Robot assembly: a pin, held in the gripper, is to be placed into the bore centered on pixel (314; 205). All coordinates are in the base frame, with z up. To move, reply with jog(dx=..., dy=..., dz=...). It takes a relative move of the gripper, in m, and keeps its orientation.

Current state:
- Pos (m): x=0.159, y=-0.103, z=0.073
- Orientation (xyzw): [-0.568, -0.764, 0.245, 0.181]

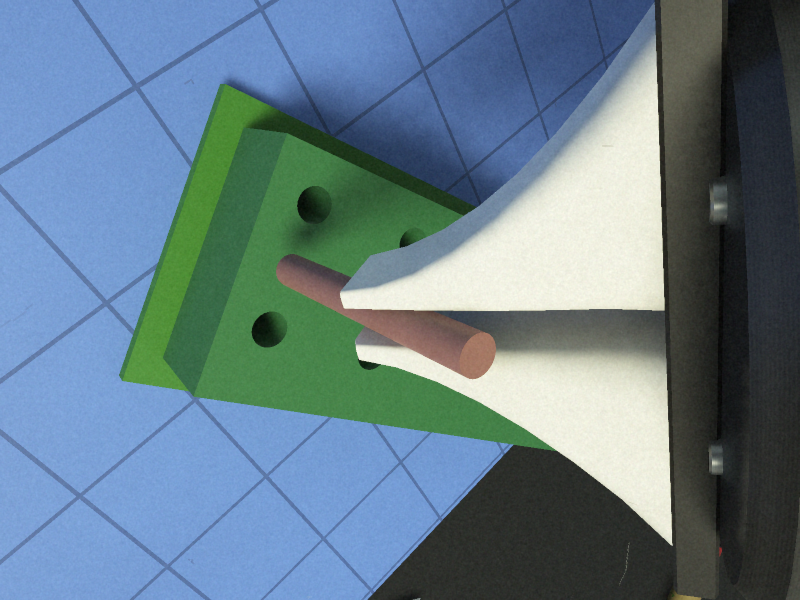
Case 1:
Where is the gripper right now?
x=0.159, y=-0.103, z=0.073
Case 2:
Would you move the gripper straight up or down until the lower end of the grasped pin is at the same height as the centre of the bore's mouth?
jog(dx=0.000, dy=0.000, dz=-0.010)
